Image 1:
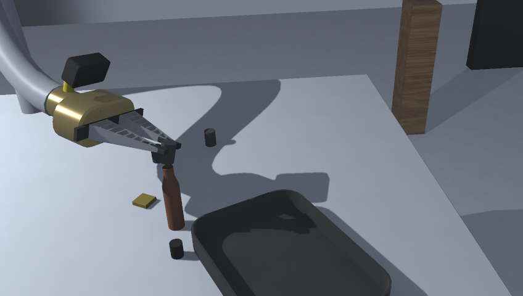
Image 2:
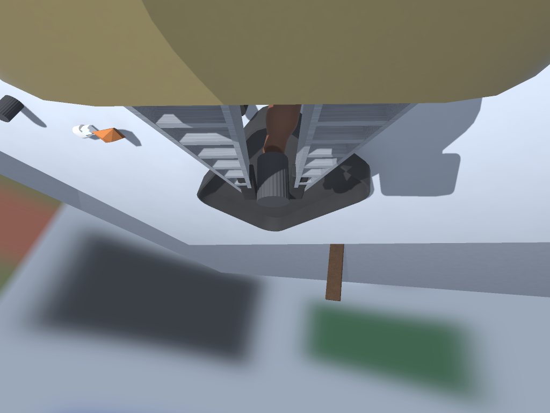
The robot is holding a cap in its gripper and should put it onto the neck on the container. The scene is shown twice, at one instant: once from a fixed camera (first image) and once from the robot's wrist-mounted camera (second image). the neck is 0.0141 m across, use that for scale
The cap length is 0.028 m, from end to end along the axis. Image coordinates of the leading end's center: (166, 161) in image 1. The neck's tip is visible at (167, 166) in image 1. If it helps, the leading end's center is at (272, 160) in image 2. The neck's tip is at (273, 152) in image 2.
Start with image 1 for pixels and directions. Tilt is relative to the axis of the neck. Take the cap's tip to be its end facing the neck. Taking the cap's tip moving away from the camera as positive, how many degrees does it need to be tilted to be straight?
3°
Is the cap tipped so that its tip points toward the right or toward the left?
Its tip points toward the left.
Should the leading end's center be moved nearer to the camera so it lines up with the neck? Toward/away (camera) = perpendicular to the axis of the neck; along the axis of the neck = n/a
yes
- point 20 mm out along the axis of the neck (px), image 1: (165, 153)
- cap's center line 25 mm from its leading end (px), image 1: (168, 143)
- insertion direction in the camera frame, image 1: [0.04, 0.87, 0.50]
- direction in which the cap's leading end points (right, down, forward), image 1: [-0.20, 0.90, 0.39]
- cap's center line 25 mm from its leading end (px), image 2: (273, 197)
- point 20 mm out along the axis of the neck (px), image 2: (266, 177)
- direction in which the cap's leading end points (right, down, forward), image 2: [-0.02, -0.95, 0.33]
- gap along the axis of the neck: 7 mm
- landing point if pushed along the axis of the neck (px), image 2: (274, 151)
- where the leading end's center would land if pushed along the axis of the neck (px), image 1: (167, 166)
